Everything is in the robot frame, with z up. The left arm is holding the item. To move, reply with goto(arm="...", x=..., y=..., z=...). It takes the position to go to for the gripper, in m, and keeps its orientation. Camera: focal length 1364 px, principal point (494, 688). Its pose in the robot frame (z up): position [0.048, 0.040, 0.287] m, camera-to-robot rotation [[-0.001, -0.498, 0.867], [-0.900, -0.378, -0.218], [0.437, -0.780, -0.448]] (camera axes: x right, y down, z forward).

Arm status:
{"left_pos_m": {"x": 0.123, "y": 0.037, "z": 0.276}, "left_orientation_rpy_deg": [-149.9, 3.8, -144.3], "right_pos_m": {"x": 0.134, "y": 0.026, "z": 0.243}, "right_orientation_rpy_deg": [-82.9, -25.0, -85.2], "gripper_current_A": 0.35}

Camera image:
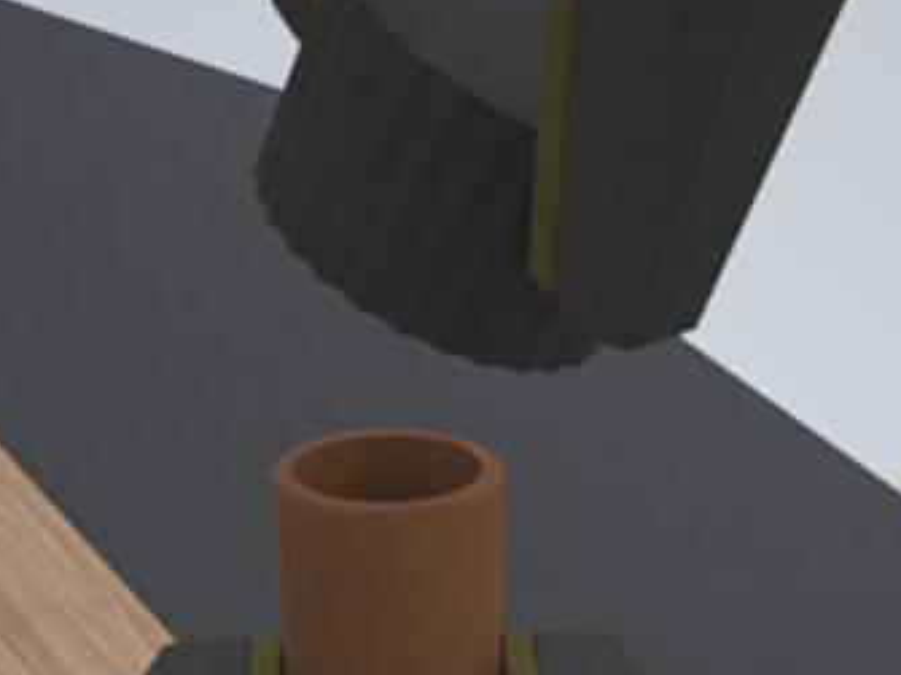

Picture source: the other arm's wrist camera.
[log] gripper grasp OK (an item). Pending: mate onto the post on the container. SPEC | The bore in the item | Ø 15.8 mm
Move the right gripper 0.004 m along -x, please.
goto(arm="right", x=0.130, y=0.026, z=0.243)

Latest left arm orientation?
[-149.9, 3.8, -144.3]

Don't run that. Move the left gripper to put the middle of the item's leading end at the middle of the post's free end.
goto(arm="left", x=0.131, y=0.034, z=0.260)
